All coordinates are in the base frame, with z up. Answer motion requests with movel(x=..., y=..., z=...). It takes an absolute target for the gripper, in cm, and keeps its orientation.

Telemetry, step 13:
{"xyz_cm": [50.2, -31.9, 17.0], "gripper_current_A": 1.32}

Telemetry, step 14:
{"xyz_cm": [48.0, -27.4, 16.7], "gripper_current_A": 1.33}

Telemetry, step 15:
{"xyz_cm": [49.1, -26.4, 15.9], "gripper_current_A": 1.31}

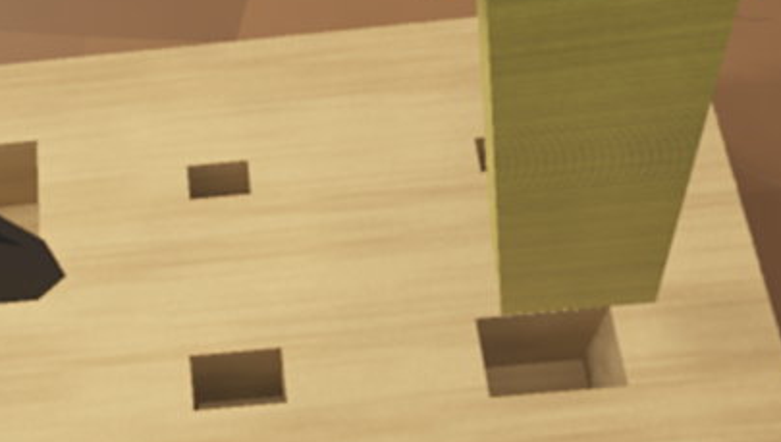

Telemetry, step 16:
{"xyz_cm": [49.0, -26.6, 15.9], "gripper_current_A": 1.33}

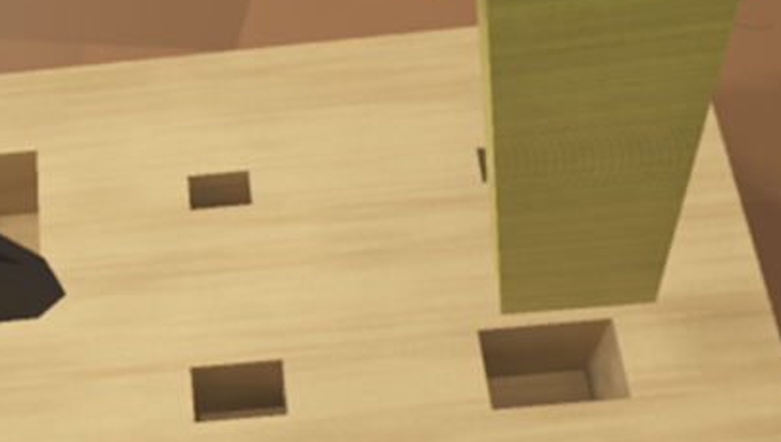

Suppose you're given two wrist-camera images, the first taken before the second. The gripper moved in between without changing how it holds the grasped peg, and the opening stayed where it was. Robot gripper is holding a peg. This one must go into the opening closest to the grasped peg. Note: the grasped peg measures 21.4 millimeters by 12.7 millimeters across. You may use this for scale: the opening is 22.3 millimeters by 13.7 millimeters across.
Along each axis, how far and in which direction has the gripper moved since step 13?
[-1.2, 5.3, -1.1]
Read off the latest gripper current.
1.33 A
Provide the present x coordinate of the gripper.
49.0
